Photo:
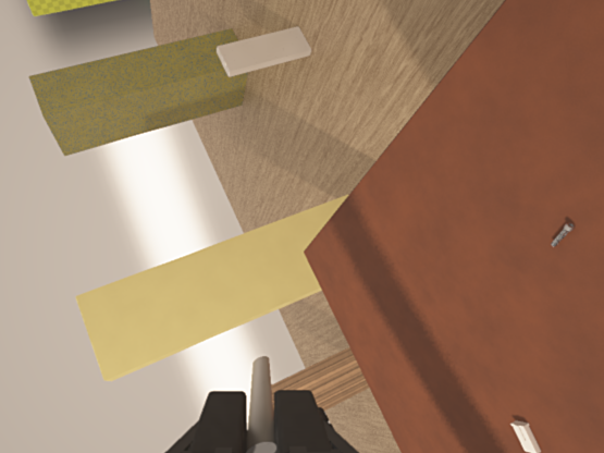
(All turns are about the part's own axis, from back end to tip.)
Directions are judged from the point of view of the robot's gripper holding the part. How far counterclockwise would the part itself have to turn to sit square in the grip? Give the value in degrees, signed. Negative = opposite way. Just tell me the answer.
-21
